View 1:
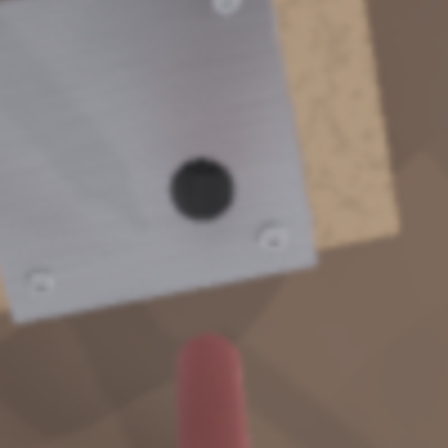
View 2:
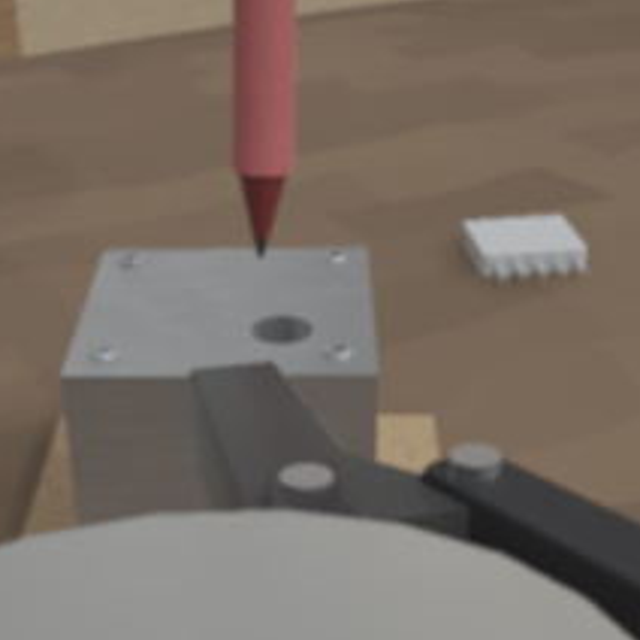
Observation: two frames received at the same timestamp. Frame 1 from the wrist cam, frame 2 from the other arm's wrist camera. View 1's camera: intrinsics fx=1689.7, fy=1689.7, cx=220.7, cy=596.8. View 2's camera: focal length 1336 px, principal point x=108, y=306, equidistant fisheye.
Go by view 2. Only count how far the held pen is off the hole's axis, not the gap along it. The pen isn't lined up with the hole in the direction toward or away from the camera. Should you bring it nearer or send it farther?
Farther
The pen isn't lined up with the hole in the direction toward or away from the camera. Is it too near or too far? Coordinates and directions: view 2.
Too near
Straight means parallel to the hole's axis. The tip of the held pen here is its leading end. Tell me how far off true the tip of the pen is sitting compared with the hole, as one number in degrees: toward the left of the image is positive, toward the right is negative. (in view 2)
3°
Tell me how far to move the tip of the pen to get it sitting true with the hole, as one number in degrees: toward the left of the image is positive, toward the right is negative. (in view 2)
-3°
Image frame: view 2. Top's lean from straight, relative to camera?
7° away from the camera.
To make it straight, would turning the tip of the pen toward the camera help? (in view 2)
No
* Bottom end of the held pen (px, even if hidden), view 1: x=207, y=337
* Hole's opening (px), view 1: x=202, y=190
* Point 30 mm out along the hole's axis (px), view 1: x=199, y=271
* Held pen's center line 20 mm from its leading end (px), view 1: x=209, y=383
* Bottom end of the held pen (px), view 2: x=260, y=257
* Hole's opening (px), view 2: x=281, y=329
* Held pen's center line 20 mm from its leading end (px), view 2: x=263, y=110
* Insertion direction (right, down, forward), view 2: [0.08, 0.90, 0.43]
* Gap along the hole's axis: 18 mm
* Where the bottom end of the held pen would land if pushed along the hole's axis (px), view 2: x=264, y=375
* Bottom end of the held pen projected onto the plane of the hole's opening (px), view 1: x=208, y=285
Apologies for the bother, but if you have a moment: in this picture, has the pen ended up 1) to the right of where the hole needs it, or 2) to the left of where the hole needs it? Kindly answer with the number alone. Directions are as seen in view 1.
1
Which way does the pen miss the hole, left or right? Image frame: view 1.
right
